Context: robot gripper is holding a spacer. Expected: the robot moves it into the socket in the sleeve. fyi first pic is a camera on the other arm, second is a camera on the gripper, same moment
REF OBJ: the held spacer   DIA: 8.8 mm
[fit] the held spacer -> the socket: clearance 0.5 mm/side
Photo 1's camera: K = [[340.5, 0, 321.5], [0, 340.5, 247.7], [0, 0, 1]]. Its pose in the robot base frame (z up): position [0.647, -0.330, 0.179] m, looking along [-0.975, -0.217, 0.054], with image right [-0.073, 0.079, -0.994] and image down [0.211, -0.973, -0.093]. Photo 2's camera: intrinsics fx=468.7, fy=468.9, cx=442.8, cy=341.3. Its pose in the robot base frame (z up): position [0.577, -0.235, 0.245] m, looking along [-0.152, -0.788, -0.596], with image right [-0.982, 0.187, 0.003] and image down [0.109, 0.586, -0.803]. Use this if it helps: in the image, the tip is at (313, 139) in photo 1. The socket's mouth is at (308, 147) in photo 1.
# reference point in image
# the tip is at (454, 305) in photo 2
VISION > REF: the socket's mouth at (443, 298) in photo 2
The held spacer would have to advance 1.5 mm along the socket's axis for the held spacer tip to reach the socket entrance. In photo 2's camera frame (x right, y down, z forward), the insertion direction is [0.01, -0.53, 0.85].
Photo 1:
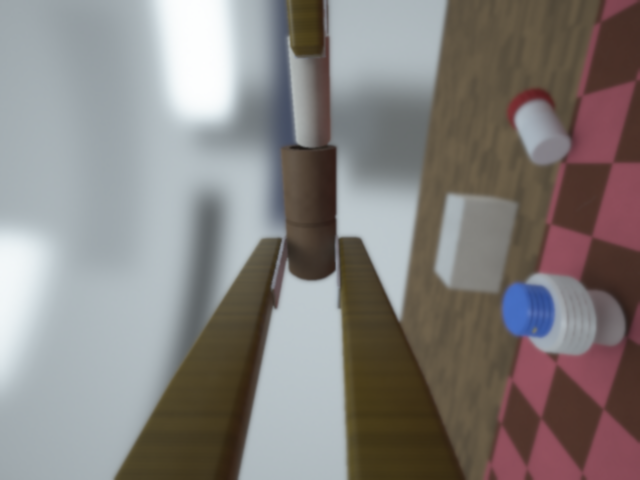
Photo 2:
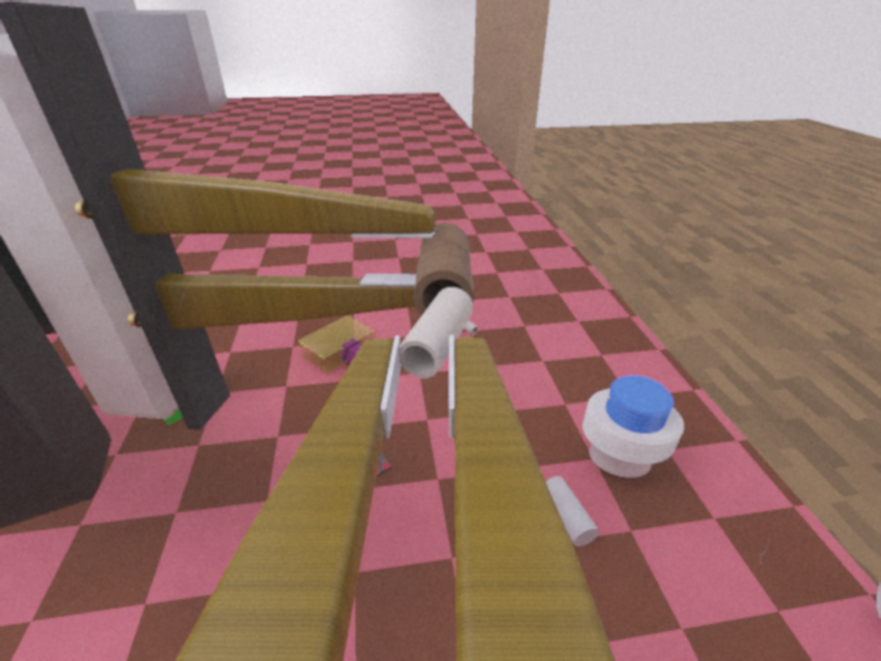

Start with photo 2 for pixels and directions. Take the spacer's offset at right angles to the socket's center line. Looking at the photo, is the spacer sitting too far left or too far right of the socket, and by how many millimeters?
Too far right, 2 mm
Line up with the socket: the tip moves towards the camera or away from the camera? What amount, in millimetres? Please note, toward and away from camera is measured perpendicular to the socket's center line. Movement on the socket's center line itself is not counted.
1 mm towards
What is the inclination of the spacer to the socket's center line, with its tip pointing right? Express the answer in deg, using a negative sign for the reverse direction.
18
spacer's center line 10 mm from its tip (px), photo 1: (311, 98)
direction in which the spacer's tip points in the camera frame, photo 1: [0.03, 0.75, 0.66]
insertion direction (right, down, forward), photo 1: [0.02, 0.92, 0.40]
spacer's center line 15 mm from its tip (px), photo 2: (432, 339)
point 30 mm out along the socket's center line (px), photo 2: (441, 377)
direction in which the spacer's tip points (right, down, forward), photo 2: [0.32, -0.51, 0.80]
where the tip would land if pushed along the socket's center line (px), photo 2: (454, 302)
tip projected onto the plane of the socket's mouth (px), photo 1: (313, 145)
